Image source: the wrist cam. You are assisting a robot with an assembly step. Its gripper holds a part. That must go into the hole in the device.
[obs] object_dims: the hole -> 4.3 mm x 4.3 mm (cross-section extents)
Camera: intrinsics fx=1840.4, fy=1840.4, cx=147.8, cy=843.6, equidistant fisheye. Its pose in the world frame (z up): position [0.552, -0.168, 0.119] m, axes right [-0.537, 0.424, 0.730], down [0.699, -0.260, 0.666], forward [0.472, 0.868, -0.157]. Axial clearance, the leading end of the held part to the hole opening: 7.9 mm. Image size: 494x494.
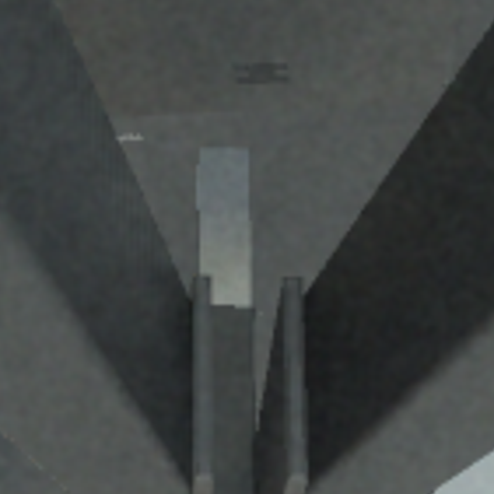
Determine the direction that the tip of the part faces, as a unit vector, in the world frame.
[-0.64, 0.36, -0.68]
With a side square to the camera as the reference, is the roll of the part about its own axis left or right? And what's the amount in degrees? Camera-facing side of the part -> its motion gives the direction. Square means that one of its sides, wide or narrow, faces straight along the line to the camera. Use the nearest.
Hard to tell from this view: probably between 2 degrees left and 32 degrees right. I'd look again from closer, or from another side.
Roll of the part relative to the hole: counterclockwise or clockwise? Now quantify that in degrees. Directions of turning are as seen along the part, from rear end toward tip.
Unclear from this view: probably between 13 degrees clockwise and 22 degrees counterclockwise. I'd look again from closer, or from another side.
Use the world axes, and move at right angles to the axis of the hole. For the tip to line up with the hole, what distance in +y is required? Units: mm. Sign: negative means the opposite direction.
2.8
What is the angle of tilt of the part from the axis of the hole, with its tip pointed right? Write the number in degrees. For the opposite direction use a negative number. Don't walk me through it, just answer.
0
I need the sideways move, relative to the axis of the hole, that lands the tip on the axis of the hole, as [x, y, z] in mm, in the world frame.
[-1.1, 2.8, 2.1]
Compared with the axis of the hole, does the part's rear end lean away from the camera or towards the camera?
Towards
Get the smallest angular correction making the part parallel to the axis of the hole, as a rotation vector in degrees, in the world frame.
[-5, 3, 6]
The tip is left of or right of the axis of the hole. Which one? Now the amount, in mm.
Left, 3.2 mm
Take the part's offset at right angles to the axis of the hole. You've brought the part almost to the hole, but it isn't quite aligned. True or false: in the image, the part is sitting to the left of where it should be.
True
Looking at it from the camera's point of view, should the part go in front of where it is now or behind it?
behind
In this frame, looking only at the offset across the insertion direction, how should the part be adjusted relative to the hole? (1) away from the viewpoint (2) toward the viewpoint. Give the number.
1
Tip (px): [222, 158]
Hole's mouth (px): [261, 73]
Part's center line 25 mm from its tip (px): [226, 459]
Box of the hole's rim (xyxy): [233, 62, 289, 84]
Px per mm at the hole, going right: 12.6
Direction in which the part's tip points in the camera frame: [0.00, -0.99, 0.12]
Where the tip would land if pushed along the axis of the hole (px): [220, 66]
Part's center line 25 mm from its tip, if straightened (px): [229, 471]
